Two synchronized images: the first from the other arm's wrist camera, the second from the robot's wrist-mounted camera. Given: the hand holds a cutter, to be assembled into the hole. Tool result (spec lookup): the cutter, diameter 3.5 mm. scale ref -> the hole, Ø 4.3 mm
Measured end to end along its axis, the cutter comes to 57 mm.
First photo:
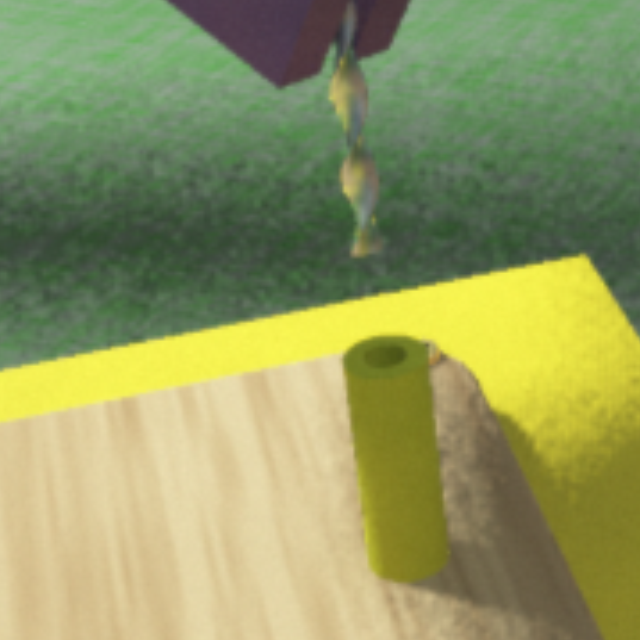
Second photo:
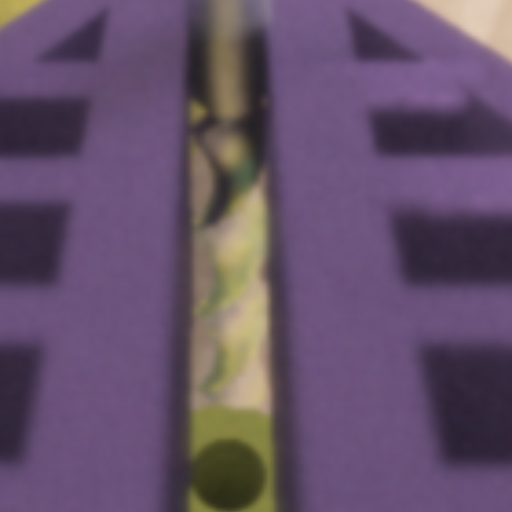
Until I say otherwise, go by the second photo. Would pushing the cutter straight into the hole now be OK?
Yes. It's lined up and straight, so slide it straight in.
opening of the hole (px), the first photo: (385, 356)
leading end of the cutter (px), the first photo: (368, 250)
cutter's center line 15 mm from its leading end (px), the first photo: (350, 108)
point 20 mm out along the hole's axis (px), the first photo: (363, 175)
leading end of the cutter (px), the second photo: (230, 392)
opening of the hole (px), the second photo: (228, 475)
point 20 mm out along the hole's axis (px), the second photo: (226, 314)
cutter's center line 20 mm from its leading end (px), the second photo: (228, 210)
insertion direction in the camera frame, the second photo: [0.04, 0.64, 0.76]
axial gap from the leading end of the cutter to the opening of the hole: 12 mm
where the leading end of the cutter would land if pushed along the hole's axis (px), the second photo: (231, 483)
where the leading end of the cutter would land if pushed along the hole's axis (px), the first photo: (381, 355)
